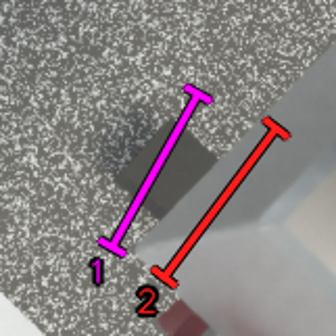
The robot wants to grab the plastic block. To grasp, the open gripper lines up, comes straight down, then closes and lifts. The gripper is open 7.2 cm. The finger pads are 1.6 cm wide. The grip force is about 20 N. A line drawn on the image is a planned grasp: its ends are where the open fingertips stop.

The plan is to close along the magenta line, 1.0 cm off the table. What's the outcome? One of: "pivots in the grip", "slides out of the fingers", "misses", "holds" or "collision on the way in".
holds
